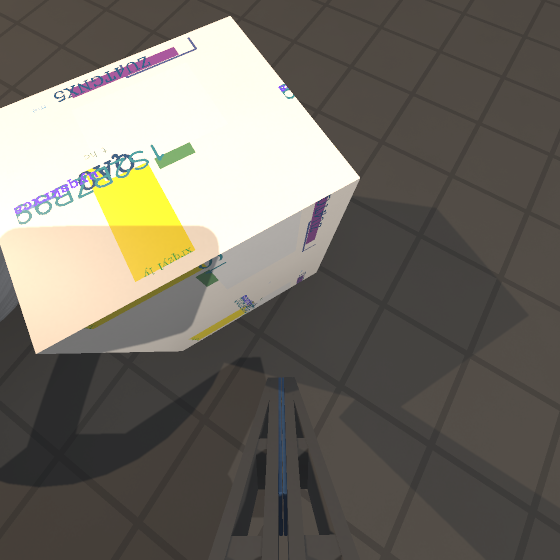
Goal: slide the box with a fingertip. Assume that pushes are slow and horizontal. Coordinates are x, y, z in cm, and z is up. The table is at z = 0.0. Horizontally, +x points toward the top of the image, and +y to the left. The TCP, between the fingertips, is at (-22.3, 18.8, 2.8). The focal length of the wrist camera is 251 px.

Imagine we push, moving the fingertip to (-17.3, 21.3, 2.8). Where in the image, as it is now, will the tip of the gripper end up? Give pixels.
(221, 266)

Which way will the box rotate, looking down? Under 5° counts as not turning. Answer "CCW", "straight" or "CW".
straight
